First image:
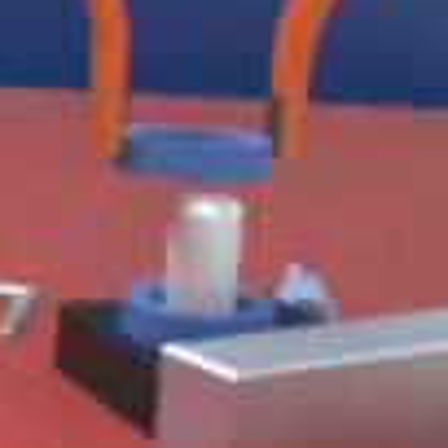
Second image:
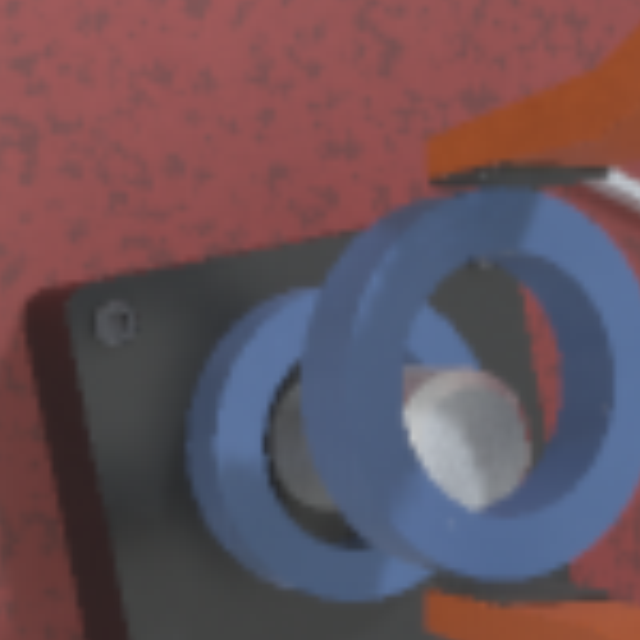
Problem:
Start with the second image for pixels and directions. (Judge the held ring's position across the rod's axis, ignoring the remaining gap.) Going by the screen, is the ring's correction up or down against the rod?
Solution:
The correction is down on the screen.
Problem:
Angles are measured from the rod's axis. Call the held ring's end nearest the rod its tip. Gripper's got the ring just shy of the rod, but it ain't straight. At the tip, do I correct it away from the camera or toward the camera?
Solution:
Away
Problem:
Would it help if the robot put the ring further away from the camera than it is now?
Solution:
Yes
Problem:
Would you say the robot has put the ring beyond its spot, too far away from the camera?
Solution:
No
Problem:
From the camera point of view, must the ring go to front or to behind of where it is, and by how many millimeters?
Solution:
To behind, 7.5 mm
